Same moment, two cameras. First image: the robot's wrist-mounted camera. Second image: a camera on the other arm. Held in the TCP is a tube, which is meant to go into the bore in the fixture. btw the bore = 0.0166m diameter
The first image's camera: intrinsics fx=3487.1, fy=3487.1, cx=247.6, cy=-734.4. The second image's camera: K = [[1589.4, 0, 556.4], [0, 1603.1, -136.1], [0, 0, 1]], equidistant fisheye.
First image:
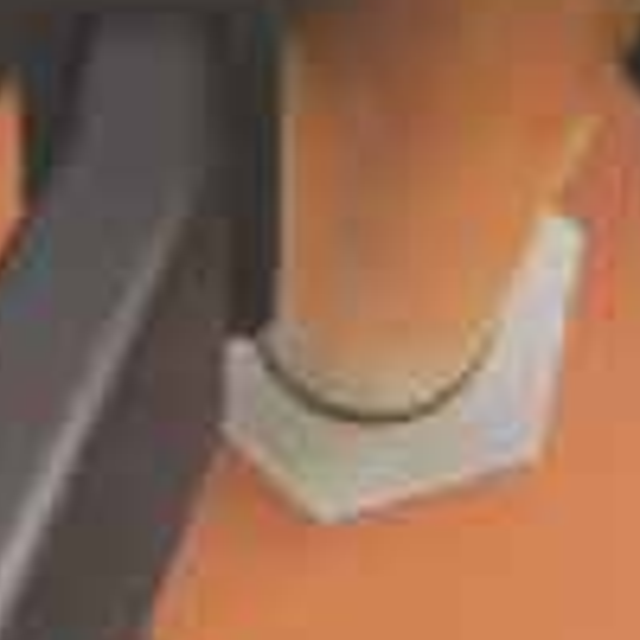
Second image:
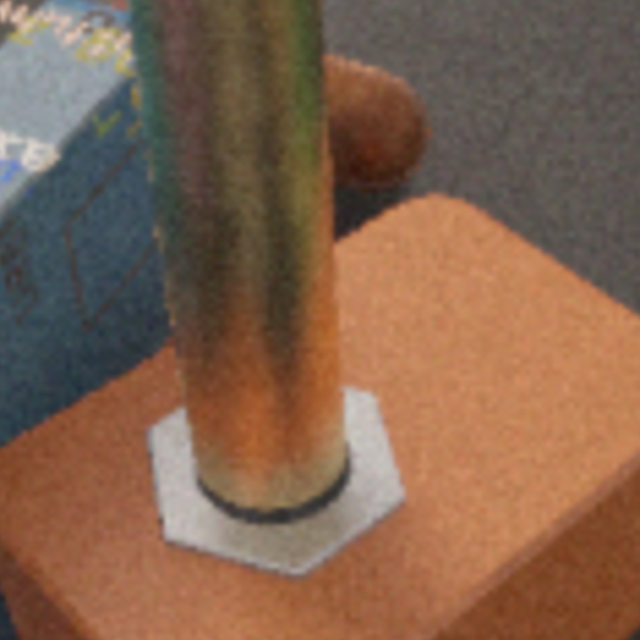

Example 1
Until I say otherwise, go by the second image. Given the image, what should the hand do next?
It's lined up and straight, so push it straight in.
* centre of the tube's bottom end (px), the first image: [375, 284]
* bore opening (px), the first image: [371, 291]
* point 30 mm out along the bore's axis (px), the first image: [393, 204]
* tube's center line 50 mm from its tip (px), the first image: [418, 120]
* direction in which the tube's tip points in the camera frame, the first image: [-0.01, 0.43, 0.90]
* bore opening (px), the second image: [272, 461]
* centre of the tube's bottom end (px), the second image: [269, 448]
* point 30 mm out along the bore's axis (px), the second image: [248, 249]
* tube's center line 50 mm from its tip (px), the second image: [228, 50]
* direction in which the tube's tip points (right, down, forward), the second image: [-0.04, 0.87, 0.49]
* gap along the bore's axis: 2.0 mm
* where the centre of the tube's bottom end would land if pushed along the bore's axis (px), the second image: [271, 460]
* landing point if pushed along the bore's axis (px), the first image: [373, 289]
